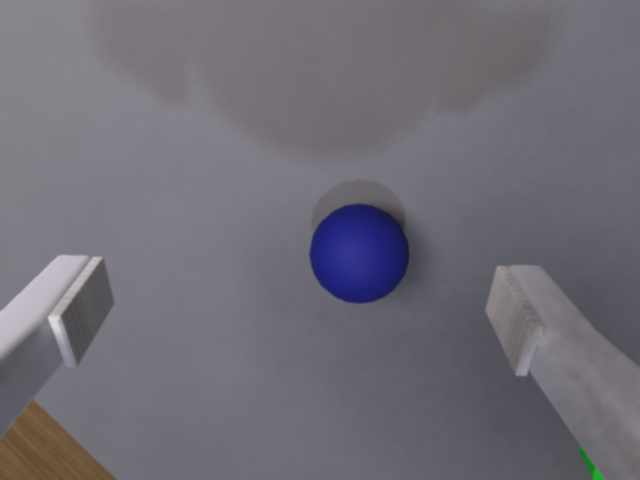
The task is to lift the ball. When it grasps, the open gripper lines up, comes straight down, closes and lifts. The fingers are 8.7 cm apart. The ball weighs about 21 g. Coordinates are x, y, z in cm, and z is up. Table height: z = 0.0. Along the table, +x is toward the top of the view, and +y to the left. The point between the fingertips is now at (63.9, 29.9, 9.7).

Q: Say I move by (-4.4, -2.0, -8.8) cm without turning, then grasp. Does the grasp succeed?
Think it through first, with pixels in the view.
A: Open fingertips: (256, 243) and (455, 247)
Their height above the table: 0.9 cm
Way in: clear.
The fingers overlap it by 3.2 cm from their tips.
Width at the pads: 4.1 cm
Once gripped, the pads press on it head-on.
Weight: about 21 g
Center of mass: (359, 253), 0.3 cm horizontally from the middle of where it's gripped
The pads can hold that.
Answer: Yes.
